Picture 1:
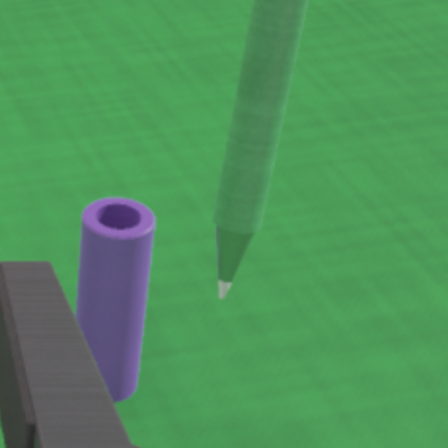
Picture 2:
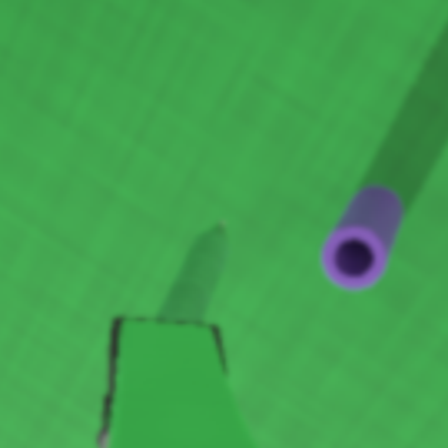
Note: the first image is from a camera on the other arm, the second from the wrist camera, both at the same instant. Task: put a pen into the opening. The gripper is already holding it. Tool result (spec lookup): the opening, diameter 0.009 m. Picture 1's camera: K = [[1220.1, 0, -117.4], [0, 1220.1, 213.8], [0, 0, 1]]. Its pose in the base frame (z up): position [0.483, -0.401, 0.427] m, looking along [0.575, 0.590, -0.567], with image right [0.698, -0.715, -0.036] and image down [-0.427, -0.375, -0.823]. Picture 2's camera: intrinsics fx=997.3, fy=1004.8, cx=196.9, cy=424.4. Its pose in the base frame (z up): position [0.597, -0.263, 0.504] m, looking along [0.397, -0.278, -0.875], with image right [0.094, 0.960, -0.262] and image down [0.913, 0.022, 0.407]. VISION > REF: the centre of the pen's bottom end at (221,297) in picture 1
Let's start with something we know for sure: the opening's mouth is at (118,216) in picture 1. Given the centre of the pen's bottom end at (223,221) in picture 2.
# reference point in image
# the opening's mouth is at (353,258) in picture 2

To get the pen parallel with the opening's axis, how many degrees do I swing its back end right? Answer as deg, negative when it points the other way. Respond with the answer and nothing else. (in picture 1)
-2.6
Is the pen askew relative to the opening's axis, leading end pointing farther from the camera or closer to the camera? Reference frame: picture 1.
closer
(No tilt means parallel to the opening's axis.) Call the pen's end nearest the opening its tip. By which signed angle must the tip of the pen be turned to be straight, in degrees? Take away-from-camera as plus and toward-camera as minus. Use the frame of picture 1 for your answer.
+9.8°
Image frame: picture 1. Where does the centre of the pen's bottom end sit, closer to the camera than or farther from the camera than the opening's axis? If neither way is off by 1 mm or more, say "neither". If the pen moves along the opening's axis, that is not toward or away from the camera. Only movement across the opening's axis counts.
closer
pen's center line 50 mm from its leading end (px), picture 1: (275,28)
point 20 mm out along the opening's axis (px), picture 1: (126,129)
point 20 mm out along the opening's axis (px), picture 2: (341,284)
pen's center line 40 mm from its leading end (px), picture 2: (186,304)
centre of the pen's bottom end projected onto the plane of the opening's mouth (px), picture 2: (223,221)
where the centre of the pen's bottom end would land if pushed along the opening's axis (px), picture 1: (221,298)
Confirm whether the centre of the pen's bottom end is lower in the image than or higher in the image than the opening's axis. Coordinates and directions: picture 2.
higher
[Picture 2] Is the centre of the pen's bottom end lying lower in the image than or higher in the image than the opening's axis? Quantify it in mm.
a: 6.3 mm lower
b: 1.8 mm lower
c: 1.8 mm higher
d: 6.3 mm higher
d
